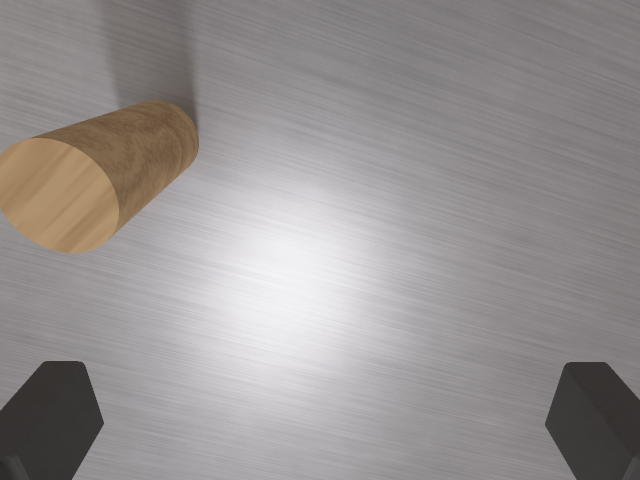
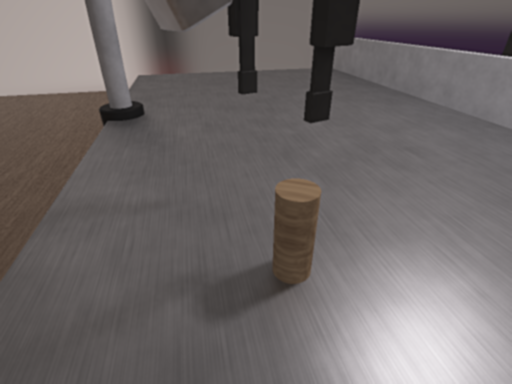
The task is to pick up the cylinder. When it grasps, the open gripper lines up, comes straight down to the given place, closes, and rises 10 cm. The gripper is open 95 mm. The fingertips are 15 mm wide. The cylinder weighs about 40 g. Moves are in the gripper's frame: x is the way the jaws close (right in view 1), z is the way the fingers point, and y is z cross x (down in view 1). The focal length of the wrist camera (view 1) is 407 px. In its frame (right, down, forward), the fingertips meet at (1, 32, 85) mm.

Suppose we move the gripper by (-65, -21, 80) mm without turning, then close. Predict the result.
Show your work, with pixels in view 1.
Open fingertips: (15, 181) and (275, 180)
Their height above the table: 39 mm
Way in: clear.
The fingers overlap it by 40 mm from their tips.
Width at the pads: 32 mm
Once gripped, the pads press on it head-on.
Weight: about 40 g
Center of mass: (122, 161), 8 mm horizontally from the middle of where it's gripped
The pads can hold that.
Answer: It's held firmly, and lifts cleanly.
